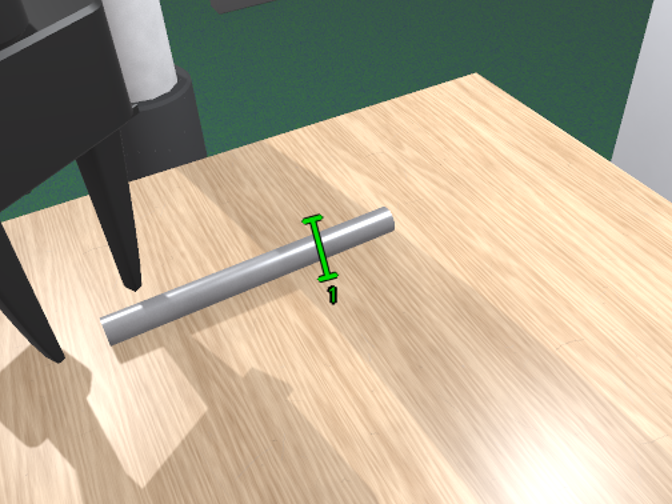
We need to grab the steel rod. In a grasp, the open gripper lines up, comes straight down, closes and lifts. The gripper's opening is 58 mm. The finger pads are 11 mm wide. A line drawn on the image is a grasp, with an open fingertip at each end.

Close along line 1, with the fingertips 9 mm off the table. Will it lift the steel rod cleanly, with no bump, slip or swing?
No
